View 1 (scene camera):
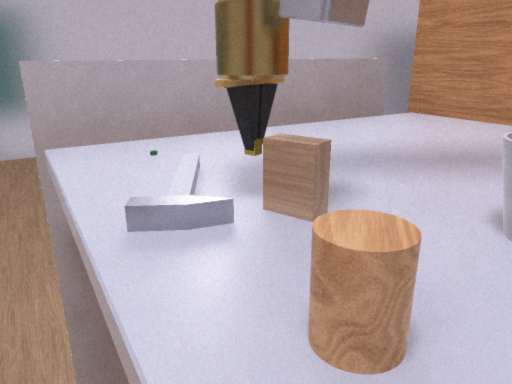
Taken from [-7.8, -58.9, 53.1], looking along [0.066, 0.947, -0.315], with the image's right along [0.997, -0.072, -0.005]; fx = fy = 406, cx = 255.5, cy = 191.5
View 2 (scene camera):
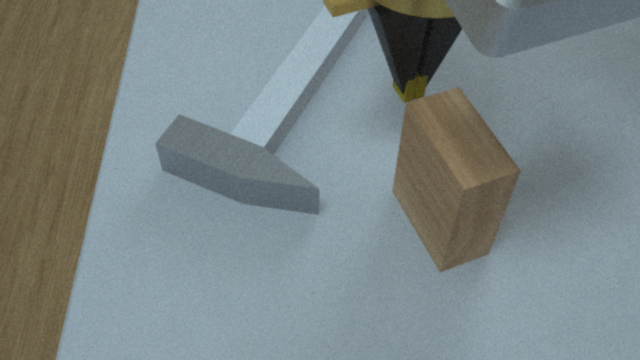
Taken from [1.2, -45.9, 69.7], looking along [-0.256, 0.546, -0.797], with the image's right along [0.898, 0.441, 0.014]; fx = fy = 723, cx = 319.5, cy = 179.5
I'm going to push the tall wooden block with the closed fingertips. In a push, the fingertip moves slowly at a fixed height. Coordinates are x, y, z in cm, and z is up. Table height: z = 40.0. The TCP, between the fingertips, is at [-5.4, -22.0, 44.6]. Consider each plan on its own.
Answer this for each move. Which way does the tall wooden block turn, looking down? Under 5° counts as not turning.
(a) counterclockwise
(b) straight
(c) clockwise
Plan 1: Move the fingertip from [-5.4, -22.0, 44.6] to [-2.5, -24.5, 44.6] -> b
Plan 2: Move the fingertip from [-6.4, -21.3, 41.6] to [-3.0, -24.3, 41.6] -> b
